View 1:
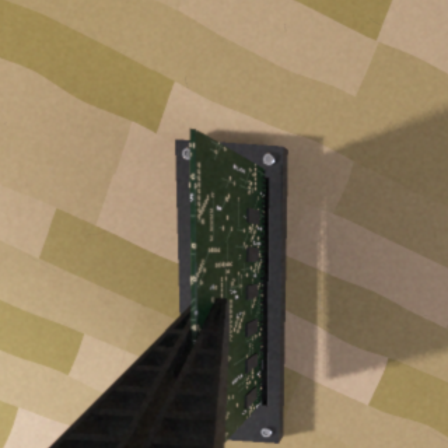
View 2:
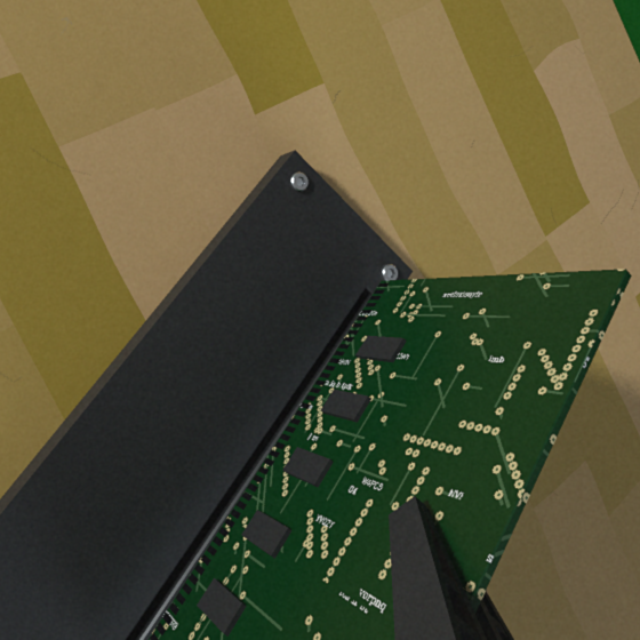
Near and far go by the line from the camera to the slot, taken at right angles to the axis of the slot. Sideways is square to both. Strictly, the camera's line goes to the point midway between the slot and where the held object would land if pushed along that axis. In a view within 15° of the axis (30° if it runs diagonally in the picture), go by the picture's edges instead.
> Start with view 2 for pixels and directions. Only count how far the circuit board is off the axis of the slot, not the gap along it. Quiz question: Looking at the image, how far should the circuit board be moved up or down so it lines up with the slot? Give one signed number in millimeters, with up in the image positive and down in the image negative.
-3 mm
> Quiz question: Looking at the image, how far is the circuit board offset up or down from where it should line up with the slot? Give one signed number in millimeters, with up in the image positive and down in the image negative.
+3 mm
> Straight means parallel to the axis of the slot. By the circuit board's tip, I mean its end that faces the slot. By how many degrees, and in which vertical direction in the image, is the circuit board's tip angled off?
2° down
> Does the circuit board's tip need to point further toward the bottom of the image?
No
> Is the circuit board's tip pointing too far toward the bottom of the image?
Yes
